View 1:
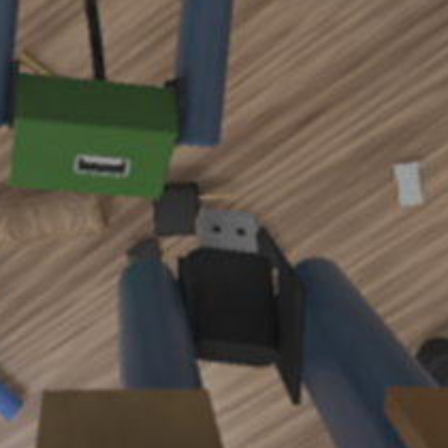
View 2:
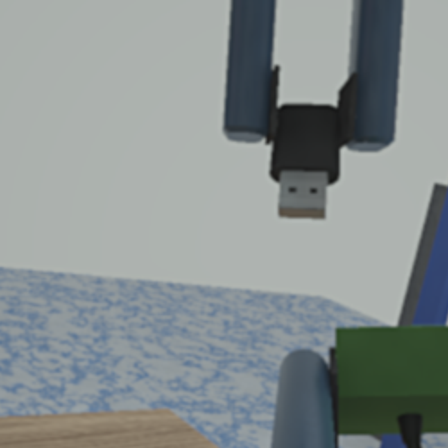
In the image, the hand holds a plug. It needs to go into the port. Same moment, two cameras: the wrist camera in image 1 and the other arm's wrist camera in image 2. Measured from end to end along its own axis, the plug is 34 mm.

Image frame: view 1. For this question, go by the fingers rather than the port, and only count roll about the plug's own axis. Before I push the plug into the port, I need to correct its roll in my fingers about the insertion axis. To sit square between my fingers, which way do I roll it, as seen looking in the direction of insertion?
Counterclockwise
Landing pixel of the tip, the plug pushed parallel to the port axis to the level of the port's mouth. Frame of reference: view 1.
[211, 124]
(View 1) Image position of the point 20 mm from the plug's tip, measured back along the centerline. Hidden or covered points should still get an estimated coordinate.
[229, 292]
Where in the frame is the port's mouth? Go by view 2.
[403, 350]
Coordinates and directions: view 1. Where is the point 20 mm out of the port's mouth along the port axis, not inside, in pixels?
[102, 227]
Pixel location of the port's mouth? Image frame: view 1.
[102, 165]
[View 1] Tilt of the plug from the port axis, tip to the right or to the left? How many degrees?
3° right
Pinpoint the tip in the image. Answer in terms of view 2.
[302, 213]
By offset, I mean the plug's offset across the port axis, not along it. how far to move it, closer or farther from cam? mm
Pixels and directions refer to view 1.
farther, 11.9 mm
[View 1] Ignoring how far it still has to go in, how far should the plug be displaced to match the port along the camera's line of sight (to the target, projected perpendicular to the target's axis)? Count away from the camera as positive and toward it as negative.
+11.9 mm
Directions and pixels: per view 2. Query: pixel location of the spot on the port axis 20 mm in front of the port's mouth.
[397, 280]
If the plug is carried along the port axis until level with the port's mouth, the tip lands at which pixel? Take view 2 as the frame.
[303, 317]
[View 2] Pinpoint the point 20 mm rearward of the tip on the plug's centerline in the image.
[305, 152]
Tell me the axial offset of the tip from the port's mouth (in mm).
29.0
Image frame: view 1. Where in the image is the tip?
[224, 216]
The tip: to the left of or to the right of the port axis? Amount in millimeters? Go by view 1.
28.0 mm right
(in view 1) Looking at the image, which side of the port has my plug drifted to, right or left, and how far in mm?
Right, 28.0 mm
